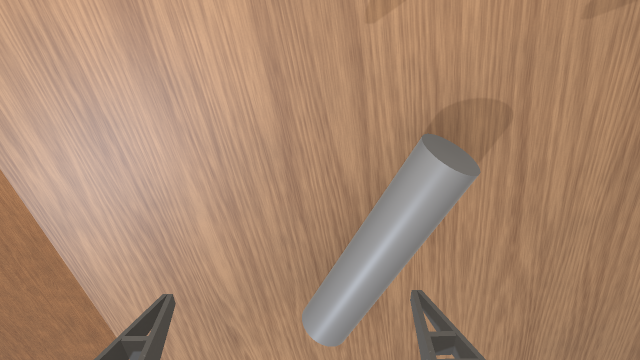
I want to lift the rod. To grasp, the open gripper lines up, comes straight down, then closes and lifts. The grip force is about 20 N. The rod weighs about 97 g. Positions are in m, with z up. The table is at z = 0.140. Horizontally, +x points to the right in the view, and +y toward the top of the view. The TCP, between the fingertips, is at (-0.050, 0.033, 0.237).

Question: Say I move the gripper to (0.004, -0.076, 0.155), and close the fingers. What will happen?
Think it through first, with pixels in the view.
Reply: Open fingertips: (331, 310) and (454, 308)
Their height above the table: 0.015 m
Way in: a finger hits the rod at (332, 336).
Answer: A finger hits the rod on the way in.

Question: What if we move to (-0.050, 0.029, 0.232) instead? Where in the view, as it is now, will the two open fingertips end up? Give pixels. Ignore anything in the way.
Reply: (180, 294) and (407, 290)

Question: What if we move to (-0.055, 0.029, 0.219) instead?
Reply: (176, 266) and (388, 262)
